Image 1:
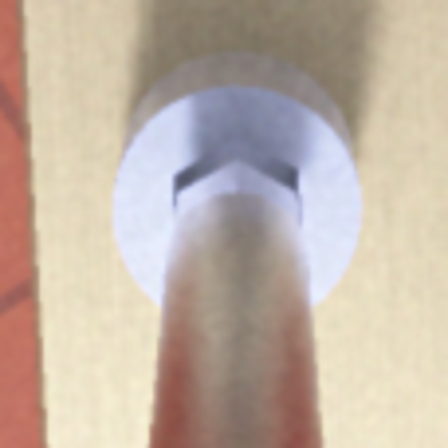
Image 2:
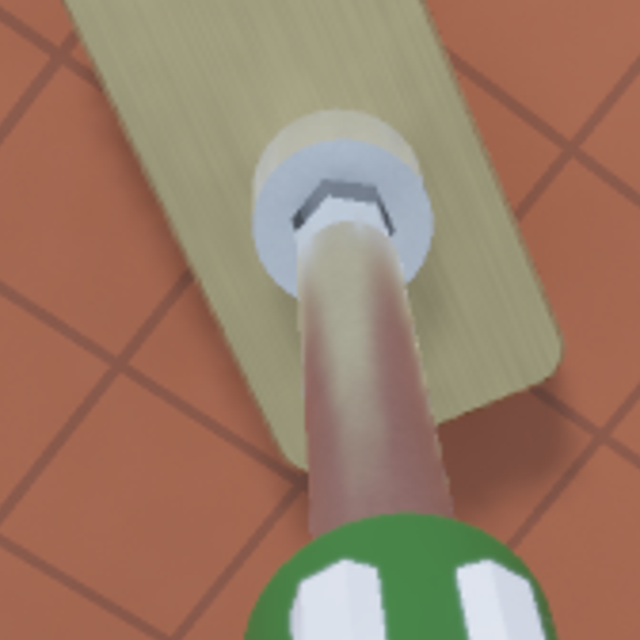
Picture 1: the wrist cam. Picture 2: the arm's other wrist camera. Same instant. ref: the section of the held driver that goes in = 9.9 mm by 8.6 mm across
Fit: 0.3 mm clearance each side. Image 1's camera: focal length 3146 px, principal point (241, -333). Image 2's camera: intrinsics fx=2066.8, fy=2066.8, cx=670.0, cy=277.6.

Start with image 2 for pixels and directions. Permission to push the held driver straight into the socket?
Not yet. Roll the held driver 3° counterclockwise, as seen from its back end. Then guide it straight in.
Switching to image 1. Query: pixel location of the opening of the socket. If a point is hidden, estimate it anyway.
(237, 209)
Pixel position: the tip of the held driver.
(237, 225)
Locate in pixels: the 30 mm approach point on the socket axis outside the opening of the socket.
(236, 326)
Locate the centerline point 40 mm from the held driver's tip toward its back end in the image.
(236, 397)
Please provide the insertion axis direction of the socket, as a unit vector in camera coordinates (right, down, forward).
[0.00, -0.08, 1.00]
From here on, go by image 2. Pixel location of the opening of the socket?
(343, 225)
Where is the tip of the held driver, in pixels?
(345, 239)
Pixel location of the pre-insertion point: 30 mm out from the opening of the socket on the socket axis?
(356, 323)
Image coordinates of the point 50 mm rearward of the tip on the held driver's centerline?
(370, 430)
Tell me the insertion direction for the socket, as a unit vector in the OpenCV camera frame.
[-0.19, -0.31, 0.93]
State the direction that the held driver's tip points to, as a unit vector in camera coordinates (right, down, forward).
[-0.19, -0.31, 0.93]
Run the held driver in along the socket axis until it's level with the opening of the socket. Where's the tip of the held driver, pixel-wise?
(343, 225)
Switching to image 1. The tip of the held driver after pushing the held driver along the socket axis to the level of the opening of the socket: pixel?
(237, 209)
